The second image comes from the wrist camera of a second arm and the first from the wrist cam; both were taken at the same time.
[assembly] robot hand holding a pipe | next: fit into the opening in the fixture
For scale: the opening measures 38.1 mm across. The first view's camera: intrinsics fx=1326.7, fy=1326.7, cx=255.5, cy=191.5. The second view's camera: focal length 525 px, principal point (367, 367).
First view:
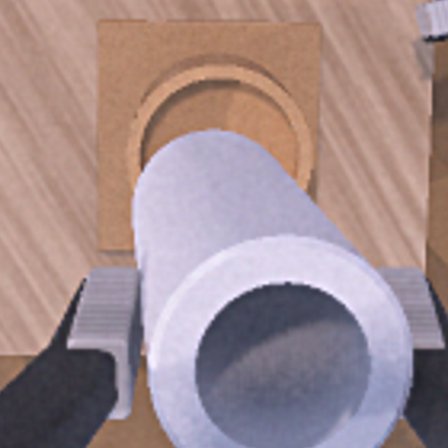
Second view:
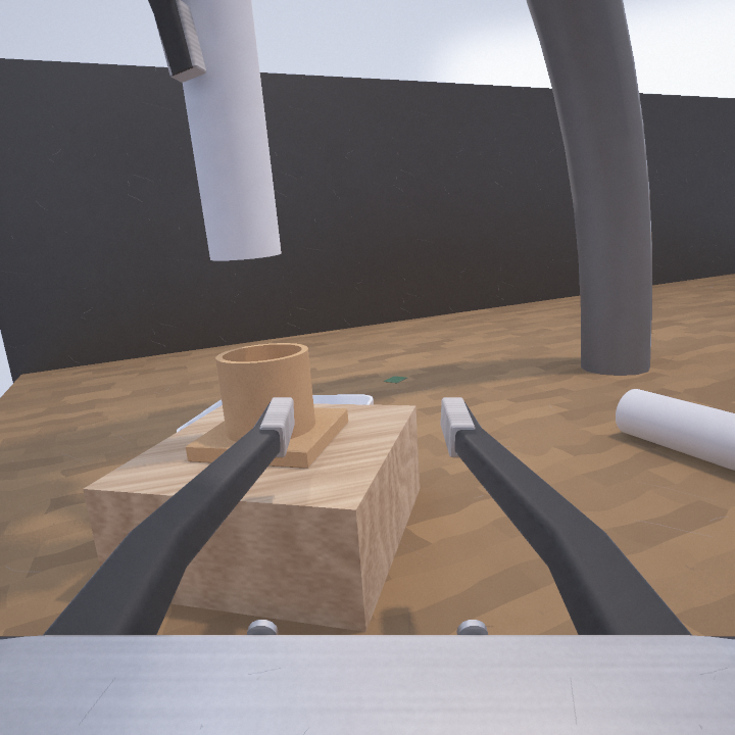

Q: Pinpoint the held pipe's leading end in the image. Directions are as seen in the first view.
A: (212, 209)
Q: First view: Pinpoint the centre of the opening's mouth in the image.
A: (219, 158)
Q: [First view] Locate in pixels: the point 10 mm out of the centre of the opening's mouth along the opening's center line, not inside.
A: (220, 164)
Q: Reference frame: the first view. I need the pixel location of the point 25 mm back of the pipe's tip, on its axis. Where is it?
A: (223, 233)
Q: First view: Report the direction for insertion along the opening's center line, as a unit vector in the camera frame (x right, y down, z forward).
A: [-0.05, -0.18, 0.98]
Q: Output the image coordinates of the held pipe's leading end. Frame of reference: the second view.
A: (246, 256)
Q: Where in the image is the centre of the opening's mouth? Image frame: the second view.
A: (262, 352)
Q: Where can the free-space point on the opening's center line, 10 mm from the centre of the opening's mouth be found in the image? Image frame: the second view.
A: (260, 332)
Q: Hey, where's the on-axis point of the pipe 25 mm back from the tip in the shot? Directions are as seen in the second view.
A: (238, 200)
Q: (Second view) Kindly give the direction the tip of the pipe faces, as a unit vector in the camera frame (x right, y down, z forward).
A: [0.07, 0.95, 0.30]
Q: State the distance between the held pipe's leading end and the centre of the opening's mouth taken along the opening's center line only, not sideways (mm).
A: 45.8
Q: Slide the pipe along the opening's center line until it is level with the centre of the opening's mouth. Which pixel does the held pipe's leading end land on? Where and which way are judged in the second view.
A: (257, 351)
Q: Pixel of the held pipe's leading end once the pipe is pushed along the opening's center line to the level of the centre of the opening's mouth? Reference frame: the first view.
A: (209, 173)
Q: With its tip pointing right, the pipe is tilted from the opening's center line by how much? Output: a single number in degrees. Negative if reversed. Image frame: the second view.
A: +1
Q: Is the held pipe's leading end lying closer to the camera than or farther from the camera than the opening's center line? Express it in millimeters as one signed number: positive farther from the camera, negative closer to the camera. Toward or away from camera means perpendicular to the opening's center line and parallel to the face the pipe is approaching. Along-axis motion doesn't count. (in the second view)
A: +3.8
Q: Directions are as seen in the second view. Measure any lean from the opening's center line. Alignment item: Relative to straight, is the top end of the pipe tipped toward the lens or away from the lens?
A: The top end is tipped 4° toward the lens.
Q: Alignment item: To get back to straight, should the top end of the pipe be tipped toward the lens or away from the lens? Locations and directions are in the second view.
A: The top end should be tipped 4° away from the lens.
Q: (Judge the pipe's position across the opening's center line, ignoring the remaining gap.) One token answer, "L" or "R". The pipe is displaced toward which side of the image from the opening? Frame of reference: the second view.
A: L
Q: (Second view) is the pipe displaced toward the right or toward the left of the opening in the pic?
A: toward the left
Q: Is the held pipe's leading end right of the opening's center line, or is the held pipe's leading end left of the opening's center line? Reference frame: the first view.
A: left
